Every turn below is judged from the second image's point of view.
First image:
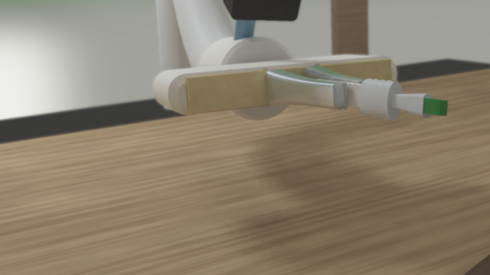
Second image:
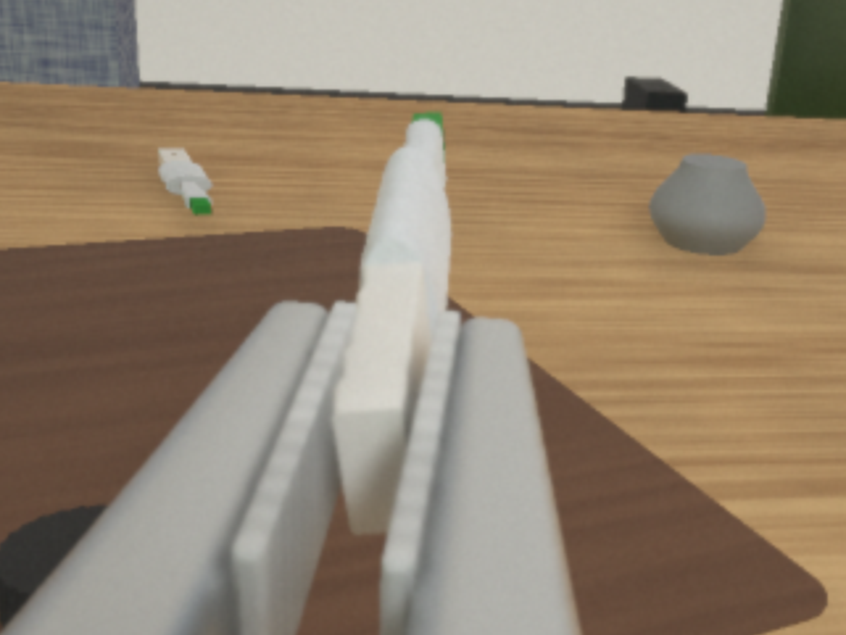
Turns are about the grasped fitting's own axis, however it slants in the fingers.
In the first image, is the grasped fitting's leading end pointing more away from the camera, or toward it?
toward
